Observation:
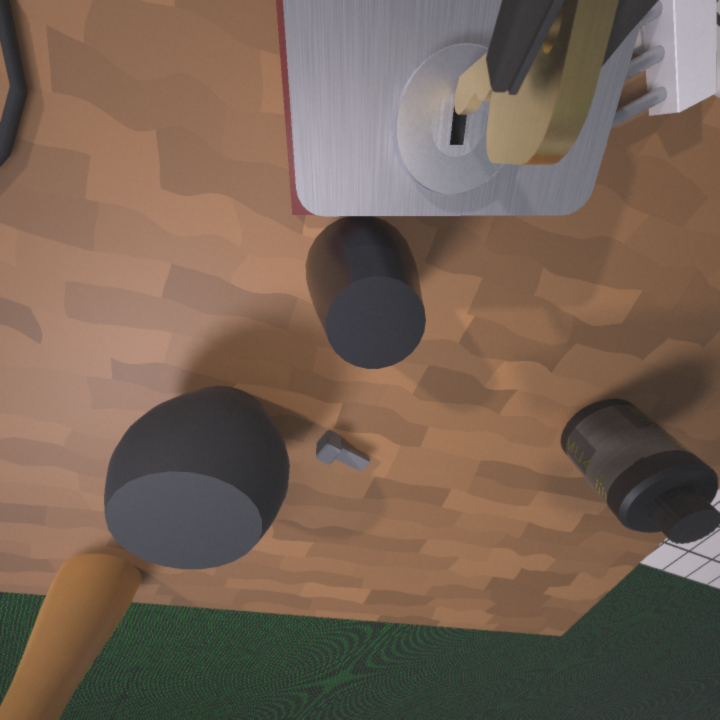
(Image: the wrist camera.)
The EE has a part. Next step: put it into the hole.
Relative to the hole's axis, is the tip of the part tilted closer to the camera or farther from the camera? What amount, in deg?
6.0 degrees farther
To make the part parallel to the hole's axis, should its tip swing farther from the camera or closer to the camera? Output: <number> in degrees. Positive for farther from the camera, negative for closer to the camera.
-6.0
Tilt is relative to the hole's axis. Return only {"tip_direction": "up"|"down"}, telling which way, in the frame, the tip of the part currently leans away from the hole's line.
{"tip_direction": "down"}
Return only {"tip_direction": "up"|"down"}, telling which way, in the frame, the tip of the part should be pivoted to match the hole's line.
{"tip_direction": "up"}
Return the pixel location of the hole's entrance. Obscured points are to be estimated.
(458, 125)
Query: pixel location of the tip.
(460, 98)
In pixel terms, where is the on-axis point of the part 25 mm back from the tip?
(491, 79)
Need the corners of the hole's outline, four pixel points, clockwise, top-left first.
(454, 104), (468, 105), (463, 144), (449, 144)
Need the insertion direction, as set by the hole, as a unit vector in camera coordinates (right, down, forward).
[-0.08, -0.49, 0.87]
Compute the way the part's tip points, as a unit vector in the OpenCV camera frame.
[0.02, -0.48, 0.88]
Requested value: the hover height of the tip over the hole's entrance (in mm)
1.2
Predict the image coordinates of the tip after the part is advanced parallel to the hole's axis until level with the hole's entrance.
(458, 99)
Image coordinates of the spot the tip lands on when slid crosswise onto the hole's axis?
(460, 125)
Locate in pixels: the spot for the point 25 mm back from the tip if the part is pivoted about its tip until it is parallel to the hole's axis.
(506, 80)
